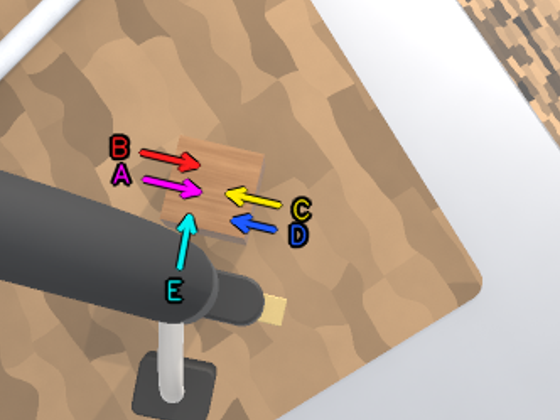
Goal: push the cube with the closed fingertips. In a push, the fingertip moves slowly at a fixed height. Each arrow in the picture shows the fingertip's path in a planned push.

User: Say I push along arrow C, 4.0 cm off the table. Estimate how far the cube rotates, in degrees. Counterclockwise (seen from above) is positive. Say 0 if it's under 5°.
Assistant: 0
